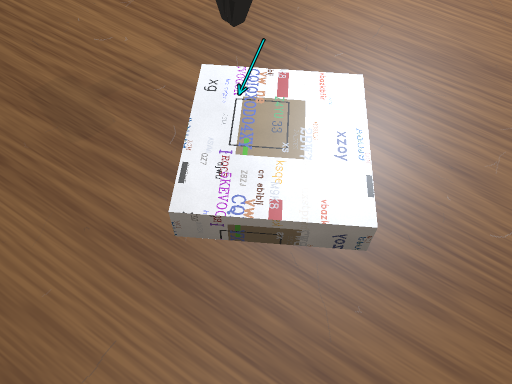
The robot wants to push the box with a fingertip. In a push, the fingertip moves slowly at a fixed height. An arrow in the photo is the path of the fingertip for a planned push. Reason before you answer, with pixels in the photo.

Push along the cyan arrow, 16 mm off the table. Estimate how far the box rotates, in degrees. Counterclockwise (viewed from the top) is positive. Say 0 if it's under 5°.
Center of mass: (276, 148)
Path: (263, 39) to (239, 93)
Looking along the push, its line passes 35 mm right of the center of mass.
Pushing on the right turns it counterclockwise.
Answer: 11
